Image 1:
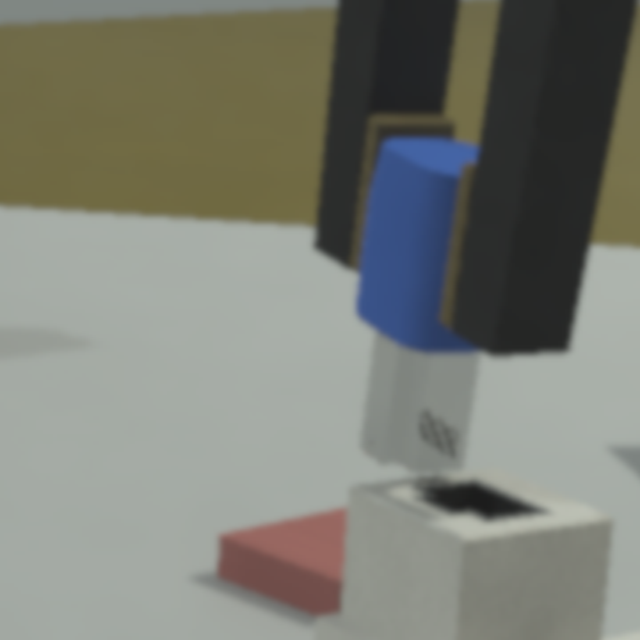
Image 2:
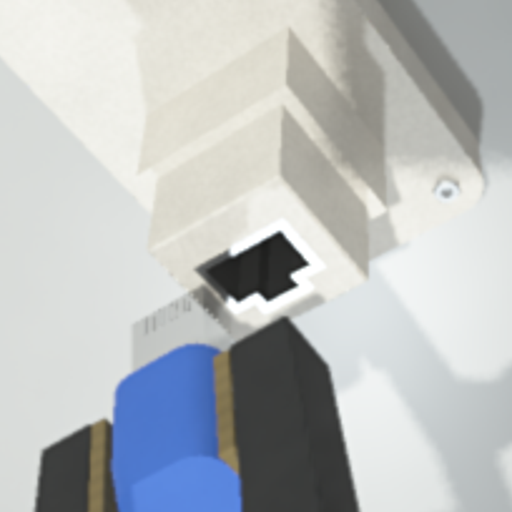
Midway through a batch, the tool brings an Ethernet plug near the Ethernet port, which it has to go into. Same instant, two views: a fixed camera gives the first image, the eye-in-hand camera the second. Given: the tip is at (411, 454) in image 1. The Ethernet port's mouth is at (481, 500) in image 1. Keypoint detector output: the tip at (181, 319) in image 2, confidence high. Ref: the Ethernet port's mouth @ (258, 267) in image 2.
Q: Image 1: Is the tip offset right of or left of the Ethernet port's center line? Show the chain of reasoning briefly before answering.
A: Tip at (411, 454), Ethernet port at (481, 500)
Gap along the axis ≈ 1.9 mm
Pushed straight in, it lands at (410, 470)
Its miss has a component of 72.7 px left
Scale that way ≈ 8.88 px/mm
Offset = 72.7 / 8.88 = 8.2 mm
=> Left
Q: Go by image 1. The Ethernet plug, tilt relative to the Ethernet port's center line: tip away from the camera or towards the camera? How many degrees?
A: 5° away
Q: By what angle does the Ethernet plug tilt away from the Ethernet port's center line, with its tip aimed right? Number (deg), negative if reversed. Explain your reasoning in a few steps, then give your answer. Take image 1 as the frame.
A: Tip at (411, 454)
30 mm back along its center line: (447, 201)
If it were straight, that would be at (429, 193)
The difference has a component of 18.7 px right
At about 9.11 px/mm, that's 18.7 / 9.11 = 2.1 mm
Its back end leans asin(2.1 / 30) = 4° that way, so its tip points left
=> -4
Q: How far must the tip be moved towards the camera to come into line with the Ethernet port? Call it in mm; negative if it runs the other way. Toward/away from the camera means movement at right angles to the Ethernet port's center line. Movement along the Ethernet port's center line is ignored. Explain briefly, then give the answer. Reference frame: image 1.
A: Image 1: tip at (411, 454), Ethernet port at (481, 500)
Image 2: tip at (181, 319), Ethernet port at (258, 267)
Let g be the gap along the axis, d the offset away from image 1's camera, and s the offset to the right in image 1
s ≈ -8.2 mm
In image 1 it looks 4.6 mm out along the axis: 0.96 g + 0.28 d = 4.6
In image 2 it looks -10.1 mm across the axis (right is positive): -1.0 d - 0.02 s = -10.1
Solving: g = 1.8 mm, d = 10.3 mm
=> 10.3
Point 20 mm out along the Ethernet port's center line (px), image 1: (495, 323)
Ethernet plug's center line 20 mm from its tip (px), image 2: (184, 418)
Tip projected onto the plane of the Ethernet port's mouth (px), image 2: (182, 310)
